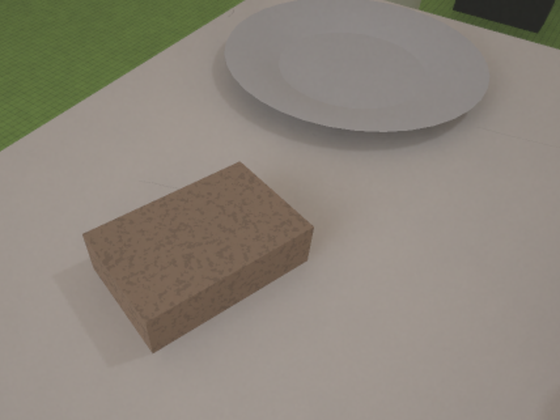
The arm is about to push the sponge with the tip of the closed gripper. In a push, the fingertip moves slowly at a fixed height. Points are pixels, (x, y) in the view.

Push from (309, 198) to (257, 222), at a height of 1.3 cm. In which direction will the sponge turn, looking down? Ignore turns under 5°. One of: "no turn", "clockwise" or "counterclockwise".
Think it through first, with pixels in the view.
In the view, it goes mostly left.
The center of mass is at (200, 248).
The push's line passes through the center of mass.
Pushing left, through the center of mass, slides it with almost no turn.
Answer: no turn
